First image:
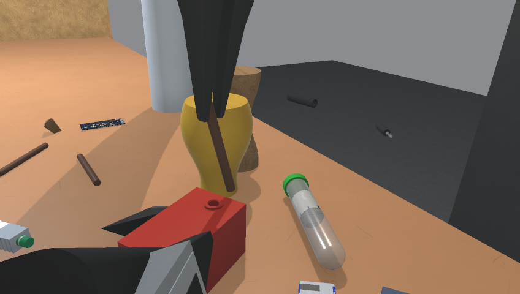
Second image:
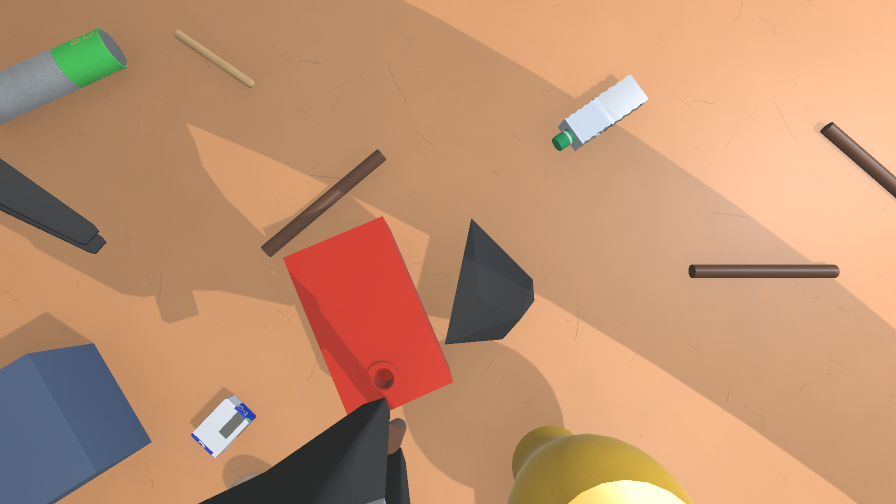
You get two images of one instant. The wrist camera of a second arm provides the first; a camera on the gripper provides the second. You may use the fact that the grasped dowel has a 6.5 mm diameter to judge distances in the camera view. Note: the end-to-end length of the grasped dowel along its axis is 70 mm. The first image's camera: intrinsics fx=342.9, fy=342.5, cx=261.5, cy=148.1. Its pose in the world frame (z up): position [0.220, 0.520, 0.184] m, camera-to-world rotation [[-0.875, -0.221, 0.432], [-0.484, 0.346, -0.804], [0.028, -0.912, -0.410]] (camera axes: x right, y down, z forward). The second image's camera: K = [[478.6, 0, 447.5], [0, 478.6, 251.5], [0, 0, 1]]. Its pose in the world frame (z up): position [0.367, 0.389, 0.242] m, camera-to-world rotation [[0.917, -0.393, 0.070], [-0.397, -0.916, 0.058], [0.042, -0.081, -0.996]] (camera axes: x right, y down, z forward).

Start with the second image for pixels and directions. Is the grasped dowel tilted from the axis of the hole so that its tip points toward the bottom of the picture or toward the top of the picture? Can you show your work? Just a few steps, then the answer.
Tip at x=397, y=427
50 mm back along its center line: x=391, y=434
If it were straight, that would be at x=386, y=480
The difference has a component of 43.7 px toward the top of the picture
At about 3.8 px/mm, that's 43.7 / 3.8 = 11.5 mm
Its back end leans asin(11.5 / 50) = 13° that way, so its tip points toward the bottom of the picture
Answer: Down
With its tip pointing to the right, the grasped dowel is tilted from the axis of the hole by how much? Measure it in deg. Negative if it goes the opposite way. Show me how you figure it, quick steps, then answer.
Tip at x=397, y=427
50 mm back along its center line: x=391, y=434
If it were straight, that would be at x=386, y=480
The difference has a component of 5.0 px to the right
At about 3.7 px/mm, that's 5.0 / 3.7 = 1.4 mm
Its back end leans asin(1.4 / 50) = 2° that way, so its tip points to the left
Answer: -2
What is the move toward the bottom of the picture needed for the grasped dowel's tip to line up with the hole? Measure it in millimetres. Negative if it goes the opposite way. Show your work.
Tip at x=397, y=427, hole at x=382, y=379
Gap along the axis ≈ 1.7 mm
Pushed straight in, it lands at x=398, y=426
Its miss has a component of 46.9 px toward the bottom of the picture
Scale that way ≈ 2.71 px/mm
Offset = 46.9 / 2.71 = 17.3 mm
Answer: -17.3
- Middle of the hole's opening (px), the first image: x=213, y=202
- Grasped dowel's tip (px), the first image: x=231, y=189
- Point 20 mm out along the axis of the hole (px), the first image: x=212, y=176
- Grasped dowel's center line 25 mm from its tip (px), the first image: x=222, y=159
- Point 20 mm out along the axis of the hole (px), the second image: x=377, y=390
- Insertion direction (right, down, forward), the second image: [-0.04, 0.08, 1.00]
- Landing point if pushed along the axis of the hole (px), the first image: x=231, y=191
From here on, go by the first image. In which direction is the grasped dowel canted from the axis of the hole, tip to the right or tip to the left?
Right
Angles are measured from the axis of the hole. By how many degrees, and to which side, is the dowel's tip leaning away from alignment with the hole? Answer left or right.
12 degrees, right
